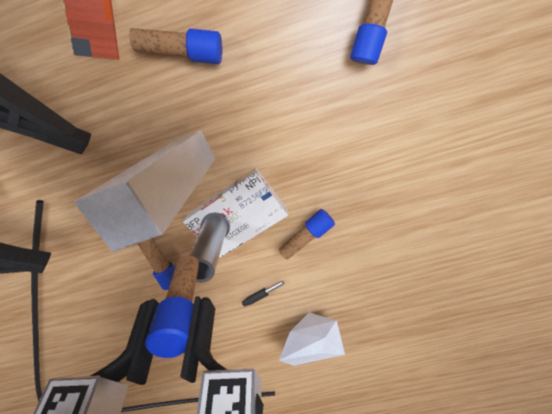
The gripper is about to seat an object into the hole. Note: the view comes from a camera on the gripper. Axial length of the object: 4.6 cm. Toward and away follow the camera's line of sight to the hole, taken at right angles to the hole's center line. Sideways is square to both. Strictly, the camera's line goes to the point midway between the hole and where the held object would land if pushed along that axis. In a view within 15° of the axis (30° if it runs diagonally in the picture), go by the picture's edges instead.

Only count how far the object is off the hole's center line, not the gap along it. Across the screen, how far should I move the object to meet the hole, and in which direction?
6.7 mm to the right
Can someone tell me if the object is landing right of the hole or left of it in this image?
It's landing left of it.
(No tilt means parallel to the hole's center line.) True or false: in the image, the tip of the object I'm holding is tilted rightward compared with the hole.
False
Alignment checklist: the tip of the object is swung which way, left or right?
left
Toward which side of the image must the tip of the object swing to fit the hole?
Right
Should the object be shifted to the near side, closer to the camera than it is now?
No
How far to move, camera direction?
3.0 mm away from the camera.
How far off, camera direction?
3.0 mm too close to the camera.
